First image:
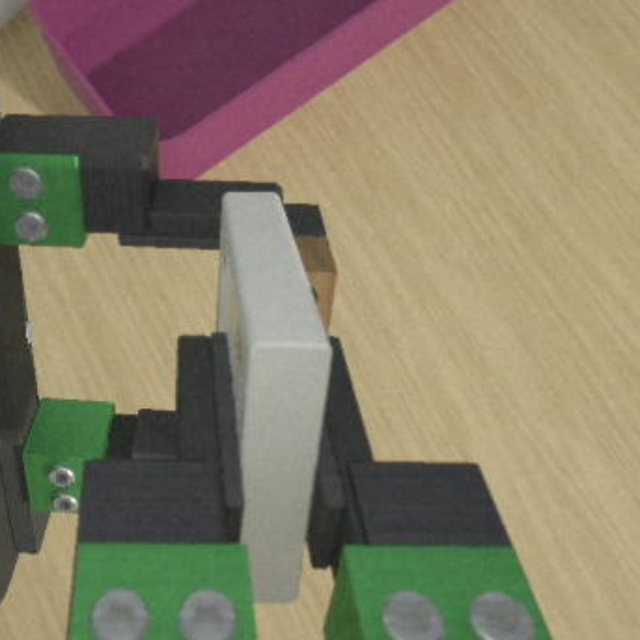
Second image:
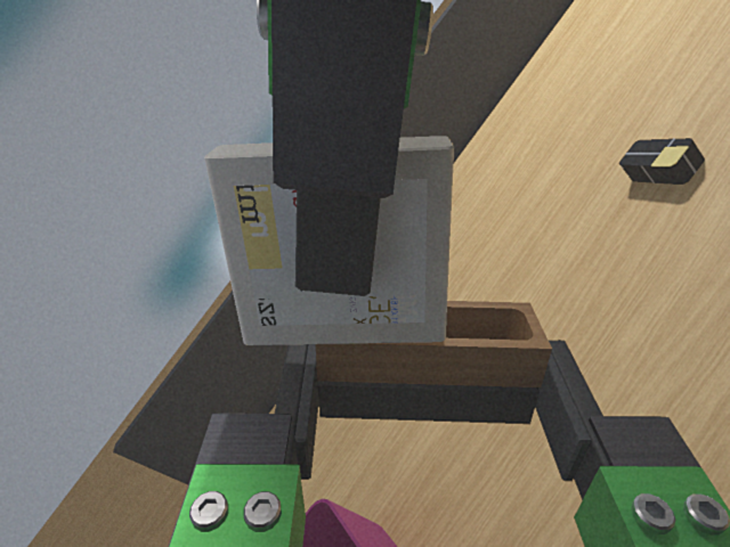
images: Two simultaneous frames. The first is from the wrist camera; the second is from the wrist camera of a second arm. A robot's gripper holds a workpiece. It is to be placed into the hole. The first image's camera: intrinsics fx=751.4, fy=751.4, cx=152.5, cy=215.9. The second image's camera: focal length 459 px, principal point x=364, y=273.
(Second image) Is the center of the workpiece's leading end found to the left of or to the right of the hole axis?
left

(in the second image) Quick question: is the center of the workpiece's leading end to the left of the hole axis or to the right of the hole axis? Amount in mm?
17.9 mm left

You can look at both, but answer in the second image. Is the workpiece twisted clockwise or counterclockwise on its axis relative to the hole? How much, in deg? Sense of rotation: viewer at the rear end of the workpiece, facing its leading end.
0°

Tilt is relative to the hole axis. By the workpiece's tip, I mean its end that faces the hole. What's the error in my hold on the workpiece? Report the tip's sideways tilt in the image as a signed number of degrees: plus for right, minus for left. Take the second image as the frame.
3°

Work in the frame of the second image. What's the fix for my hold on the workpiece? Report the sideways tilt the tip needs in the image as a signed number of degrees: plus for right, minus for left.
-3°

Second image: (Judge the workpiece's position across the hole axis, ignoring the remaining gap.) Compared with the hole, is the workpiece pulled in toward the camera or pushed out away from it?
Pulled in

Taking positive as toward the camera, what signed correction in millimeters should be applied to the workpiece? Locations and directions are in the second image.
-7.2 mm

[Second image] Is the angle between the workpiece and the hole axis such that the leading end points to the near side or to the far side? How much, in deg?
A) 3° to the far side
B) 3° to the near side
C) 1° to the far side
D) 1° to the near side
B

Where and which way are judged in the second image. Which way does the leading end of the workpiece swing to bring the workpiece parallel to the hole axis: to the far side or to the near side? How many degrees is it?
3° to the far side
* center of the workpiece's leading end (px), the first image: x=243, y=306
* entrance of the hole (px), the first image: x=273, y=386
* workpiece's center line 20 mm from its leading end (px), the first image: x=257, y=386
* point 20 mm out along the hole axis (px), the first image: x=283, y=477
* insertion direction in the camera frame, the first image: [0.06, -0.50, 0.87]
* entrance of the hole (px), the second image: x=429, y=321
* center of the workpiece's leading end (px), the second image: x=344, y=332
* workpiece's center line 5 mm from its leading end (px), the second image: x=343, y=311
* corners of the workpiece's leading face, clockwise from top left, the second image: x=253, y=322, x=441, y=318, x=446, y=342, x=242, y=346
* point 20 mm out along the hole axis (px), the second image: x=437, y=240
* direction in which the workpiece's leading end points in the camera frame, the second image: [0.05, 0.88, 0.48]
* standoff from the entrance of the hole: 1.5 mm
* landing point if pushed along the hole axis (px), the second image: x=344, y=337
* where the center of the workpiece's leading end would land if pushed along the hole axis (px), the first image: x=242, y=300

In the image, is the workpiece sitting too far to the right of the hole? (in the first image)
No

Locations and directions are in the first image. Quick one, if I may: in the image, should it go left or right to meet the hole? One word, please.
right
